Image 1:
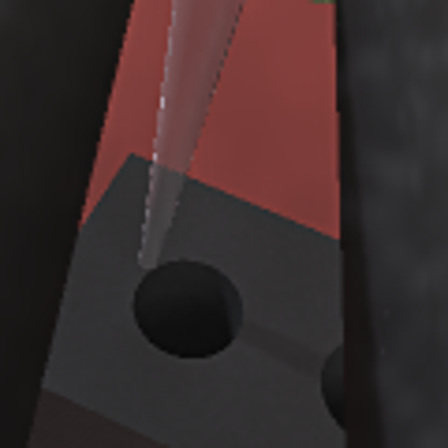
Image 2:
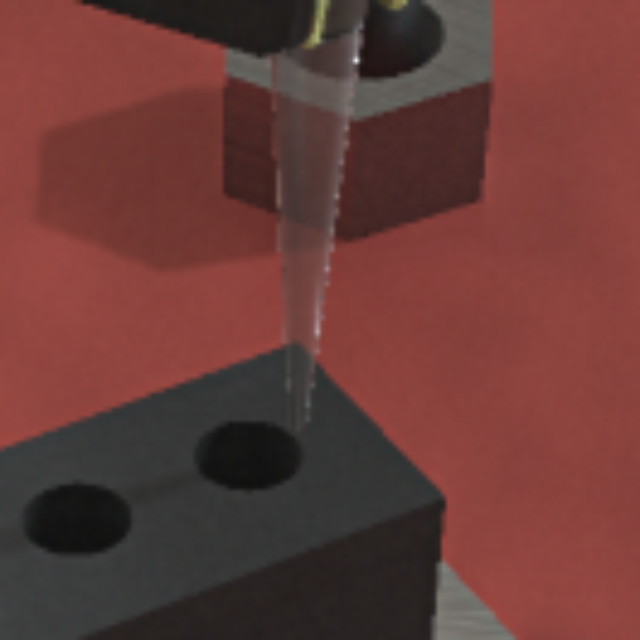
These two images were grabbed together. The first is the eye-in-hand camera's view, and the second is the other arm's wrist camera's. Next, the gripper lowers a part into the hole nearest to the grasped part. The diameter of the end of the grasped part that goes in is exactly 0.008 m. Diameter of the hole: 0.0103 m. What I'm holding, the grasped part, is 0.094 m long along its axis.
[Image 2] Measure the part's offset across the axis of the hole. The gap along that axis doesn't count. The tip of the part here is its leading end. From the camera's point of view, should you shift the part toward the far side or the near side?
The near side

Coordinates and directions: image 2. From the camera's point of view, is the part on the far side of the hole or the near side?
The far side

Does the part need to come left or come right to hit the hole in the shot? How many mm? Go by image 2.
Left, 4.5 mm

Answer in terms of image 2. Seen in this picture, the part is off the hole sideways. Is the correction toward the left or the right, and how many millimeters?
Toward the left, 4.5 mm

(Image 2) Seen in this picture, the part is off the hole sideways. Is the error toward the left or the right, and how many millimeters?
Toward the right, 4.5 mm
